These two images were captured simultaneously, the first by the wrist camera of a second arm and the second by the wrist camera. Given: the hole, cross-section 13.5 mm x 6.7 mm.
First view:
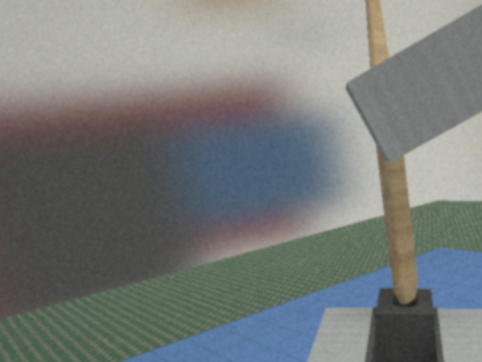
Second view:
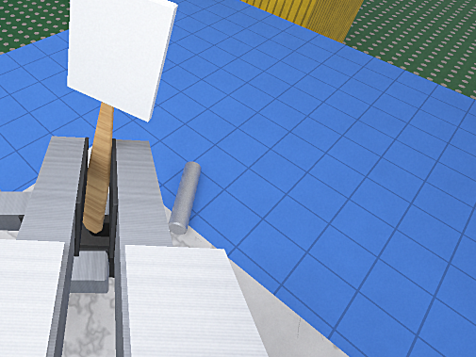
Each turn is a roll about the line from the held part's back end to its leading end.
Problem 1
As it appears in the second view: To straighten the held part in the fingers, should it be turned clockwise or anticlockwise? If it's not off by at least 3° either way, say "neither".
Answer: anticlockwise

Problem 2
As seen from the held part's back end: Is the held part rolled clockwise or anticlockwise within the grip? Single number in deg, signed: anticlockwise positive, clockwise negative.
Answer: -28

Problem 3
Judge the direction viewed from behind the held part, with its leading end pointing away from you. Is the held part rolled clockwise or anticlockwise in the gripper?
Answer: clockwise

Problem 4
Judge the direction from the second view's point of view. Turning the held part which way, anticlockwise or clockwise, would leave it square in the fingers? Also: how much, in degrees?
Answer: anticlockwise, 28°
